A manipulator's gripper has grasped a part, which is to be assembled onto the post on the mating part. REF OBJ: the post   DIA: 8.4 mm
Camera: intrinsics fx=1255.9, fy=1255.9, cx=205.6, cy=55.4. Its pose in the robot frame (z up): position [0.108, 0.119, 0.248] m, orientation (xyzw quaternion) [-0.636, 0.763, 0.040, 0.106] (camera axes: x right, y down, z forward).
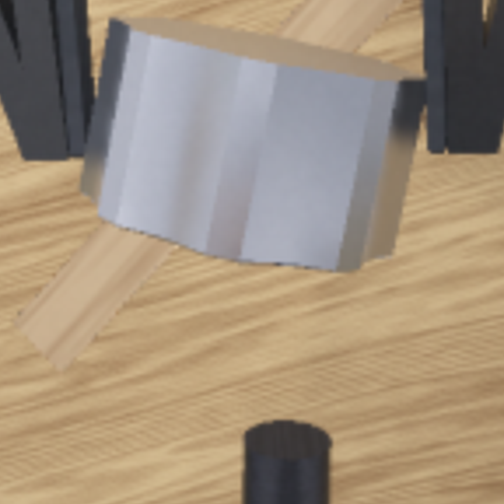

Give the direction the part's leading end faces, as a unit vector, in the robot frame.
[-0.92, 0.38, -0.13]
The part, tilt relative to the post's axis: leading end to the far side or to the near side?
Near side
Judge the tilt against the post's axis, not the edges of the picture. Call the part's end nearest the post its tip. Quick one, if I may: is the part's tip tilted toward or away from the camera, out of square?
Toward
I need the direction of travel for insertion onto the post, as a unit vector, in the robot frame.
[-0.95, 0.22, -0.21]
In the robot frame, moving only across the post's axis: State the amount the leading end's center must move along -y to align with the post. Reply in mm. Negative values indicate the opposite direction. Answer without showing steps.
5.6
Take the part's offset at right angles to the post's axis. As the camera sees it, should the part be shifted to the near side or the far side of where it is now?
the near side
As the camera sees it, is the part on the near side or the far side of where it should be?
the far side
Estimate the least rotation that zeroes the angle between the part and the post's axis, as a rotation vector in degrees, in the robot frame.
[-3, -4, 9]
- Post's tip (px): (287, 439)
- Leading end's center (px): (234, 221)
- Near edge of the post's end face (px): (287, 459)
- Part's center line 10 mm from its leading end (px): (254, 120)
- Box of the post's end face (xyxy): [243, 420, 331, 459]
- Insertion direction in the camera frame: [-0.01, 0.99, 0.14]
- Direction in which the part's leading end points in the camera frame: [-0.19, 0.98, 0.10]
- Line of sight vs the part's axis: 77°
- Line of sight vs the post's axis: 65°
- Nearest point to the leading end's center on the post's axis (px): (290, 236)
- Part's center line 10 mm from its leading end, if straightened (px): (235, 119)
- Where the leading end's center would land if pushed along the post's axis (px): (233, 417)
